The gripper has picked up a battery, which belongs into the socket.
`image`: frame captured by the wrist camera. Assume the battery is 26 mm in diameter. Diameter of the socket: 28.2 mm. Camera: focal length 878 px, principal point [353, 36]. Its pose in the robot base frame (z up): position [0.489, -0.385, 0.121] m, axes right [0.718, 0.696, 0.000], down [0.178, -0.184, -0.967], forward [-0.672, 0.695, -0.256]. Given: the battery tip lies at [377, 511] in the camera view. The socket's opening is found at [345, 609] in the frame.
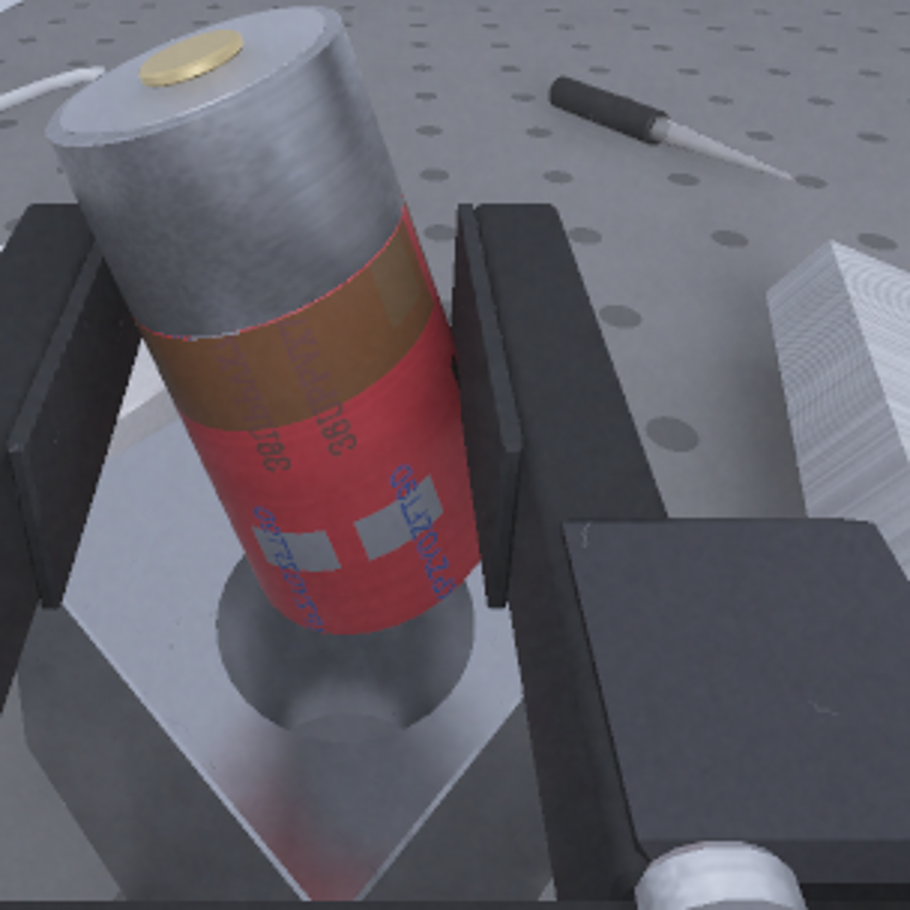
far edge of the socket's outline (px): [347, 510]
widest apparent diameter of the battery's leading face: 267 px
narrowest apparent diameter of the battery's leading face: 200 px
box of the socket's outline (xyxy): [216, 510, 475, 741]
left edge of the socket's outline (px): [217, 608]
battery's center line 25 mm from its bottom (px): [293, 307]
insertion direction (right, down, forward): [0.00, 0.97, 0.26]
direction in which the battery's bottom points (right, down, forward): [0.32, 0.91, 0.28]
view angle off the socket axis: 42 degrees
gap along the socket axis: 17 mm
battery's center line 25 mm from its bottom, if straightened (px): [379, 288]
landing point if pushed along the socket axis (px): [376, 643]
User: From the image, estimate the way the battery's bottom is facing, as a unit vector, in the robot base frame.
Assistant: [0.20, 0.25, -0.95]
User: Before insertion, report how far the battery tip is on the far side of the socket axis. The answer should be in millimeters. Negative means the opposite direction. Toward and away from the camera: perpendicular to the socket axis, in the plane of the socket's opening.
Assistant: -4
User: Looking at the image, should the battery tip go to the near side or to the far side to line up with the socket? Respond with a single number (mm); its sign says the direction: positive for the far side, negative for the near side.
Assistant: 4
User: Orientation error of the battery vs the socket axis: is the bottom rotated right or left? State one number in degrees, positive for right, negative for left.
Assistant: 18
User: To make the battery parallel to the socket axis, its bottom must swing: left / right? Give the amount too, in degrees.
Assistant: 18 degrees left
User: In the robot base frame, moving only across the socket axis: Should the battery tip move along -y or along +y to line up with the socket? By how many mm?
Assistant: 1 mm +y
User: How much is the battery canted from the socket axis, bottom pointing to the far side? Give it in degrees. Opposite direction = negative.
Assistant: 3
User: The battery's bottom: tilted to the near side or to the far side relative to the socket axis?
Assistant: far side
